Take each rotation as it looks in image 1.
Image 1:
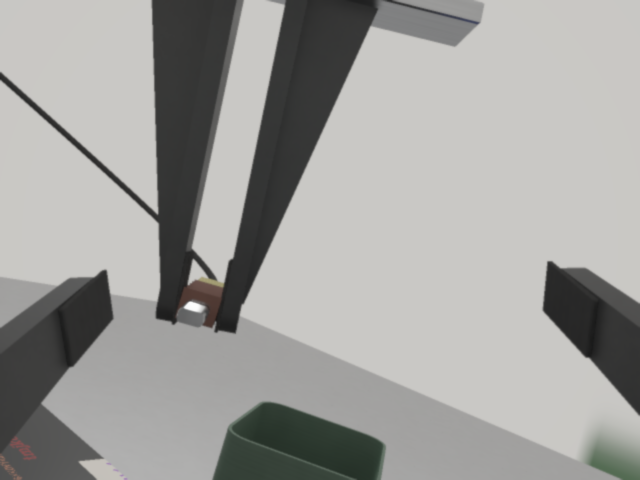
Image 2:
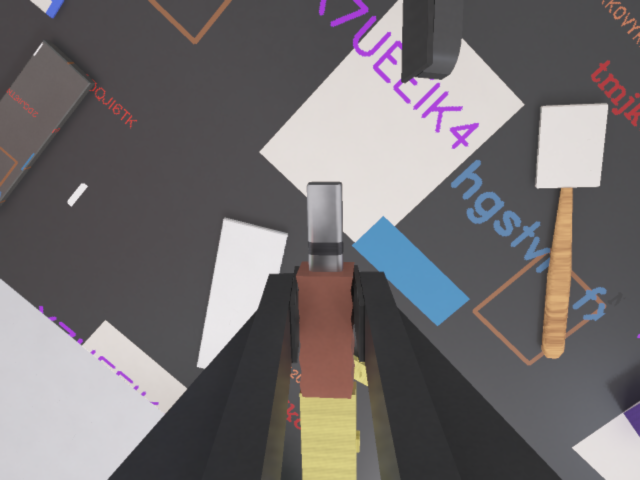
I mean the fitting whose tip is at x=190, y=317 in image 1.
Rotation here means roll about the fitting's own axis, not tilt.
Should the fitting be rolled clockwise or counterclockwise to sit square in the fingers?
Counterclockwise
